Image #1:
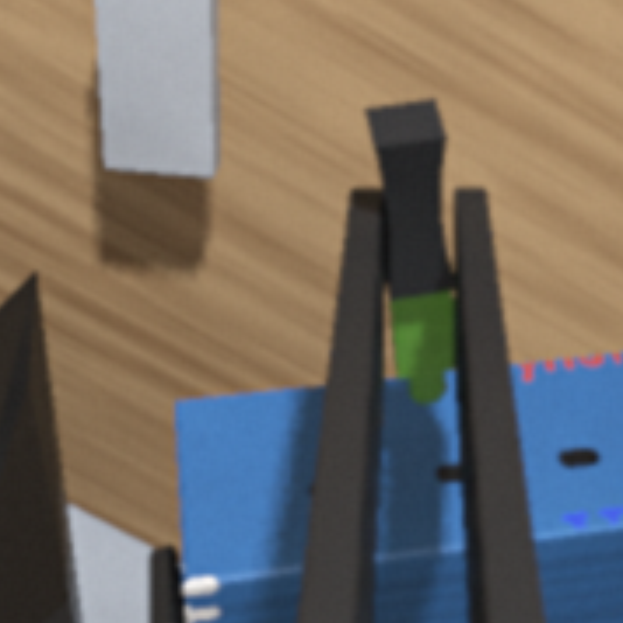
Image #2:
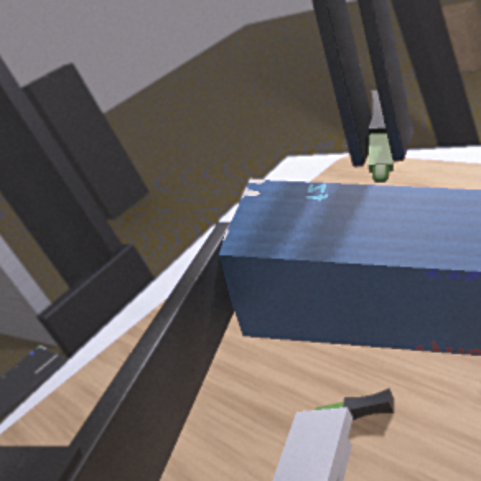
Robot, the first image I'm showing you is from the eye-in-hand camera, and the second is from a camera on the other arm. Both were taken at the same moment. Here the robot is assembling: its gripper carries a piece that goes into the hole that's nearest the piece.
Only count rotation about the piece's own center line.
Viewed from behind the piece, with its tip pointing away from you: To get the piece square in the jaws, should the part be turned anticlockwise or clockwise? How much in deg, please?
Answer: 9.1° clockwise

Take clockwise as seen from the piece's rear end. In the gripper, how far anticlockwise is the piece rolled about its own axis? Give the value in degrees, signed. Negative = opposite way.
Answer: 9.1
